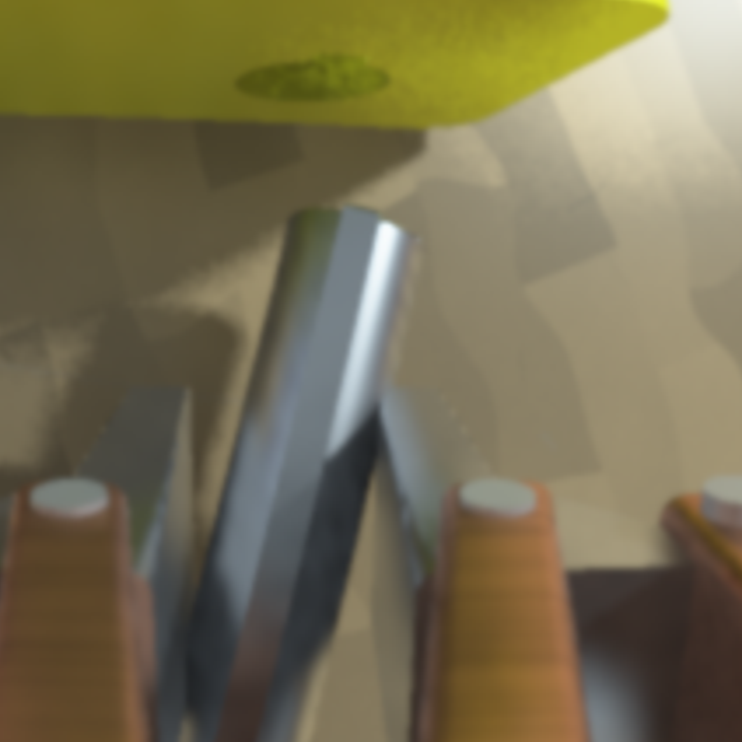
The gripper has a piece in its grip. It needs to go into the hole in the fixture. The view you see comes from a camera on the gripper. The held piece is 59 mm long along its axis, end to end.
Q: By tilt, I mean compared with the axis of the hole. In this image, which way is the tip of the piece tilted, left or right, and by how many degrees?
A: Right, 15 degrees
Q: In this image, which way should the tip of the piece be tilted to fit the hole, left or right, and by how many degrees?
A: Left, 15 degrees
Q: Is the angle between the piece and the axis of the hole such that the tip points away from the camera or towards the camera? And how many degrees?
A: away, 7°
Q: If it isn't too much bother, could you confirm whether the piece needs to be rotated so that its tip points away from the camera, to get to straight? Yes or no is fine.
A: No
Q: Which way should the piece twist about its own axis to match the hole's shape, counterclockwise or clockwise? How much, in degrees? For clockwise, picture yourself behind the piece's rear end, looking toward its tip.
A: clockwise, 17°
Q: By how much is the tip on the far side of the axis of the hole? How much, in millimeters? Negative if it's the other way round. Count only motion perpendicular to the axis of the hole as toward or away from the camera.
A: 1
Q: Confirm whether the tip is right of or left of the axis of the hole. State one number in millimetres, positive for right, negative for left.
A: 3
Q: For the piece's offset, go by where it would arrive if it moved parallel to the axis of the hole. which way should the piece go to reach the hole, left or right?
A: left
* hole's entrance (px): [312, 82]
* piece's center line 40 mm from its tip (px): [243, 707]
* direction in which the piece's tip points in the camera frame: [0.23, -0.96, 0.17]
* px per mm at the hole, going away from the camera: 3.1
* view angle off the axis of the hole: 75°
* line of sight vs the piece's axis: 74°
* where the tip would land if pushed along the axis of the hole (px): [351, 83]
